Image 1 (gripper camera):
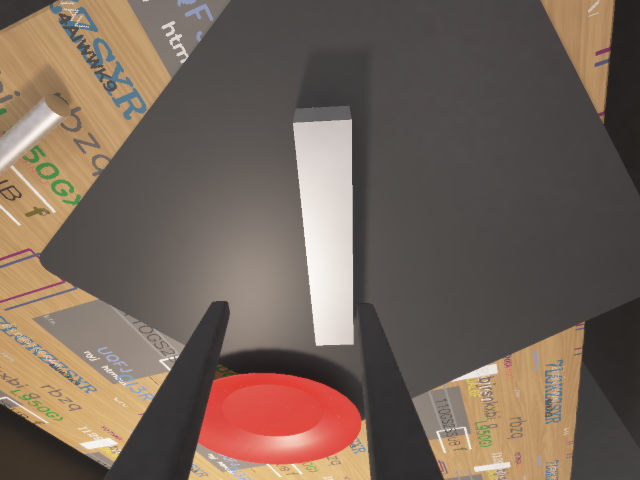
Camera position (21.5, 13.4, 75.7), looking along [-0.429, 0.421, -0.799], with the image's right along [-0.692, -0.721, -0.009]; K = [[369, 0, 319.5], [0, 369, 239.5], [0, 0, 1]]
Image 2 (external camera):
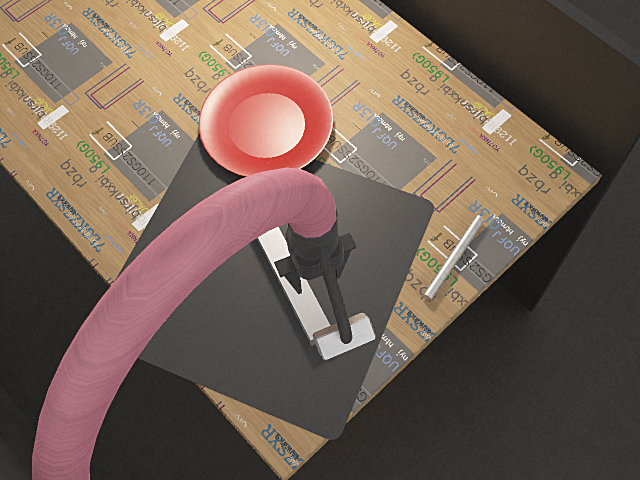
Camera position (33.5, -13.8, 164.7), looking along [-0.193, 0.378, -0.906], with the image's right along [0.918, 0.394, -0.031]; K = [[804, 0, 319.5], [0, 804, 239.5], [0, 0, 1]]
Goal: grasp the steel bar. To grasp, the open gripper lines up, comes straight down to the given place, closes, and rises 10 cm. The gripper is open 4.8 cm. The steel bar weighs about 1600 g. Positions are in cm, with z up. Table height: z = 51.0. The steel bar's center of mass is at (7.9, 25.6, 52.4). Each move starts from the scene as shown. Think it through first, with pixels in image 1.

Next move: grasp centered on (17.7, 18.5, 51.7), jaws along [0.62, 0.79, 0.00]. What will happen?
Open fingertips: (268, 93) and (344, 85)
Their height above the table: 0.7 cm
Way in: clear.
Between the pads: nothing. They close 0.9 cm to the side of it.
Answer: The fingers miss it, and close on air.

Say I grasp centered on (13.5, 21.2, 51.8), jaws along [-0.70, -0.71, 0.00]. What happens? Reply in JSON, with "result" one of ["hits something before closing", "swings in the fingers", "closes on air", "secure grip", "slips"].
Open fingertips: (287, 163) and (355, 163)
Their height above the table: 0.8 cm
Way in: clear.
The fingers overlap it by 1.9 cm from their tips.
Width at the pads: 3.5 cm
Once gripped, the pads press on it about 5° from head-on.
Weight: about 1600 g
Center of mass: (329, 247), 7.1 cm horizontally from the middle of where it's gripped
That's more twist than the pads can resist.
Answer: {"result": "swings in the fingers"}
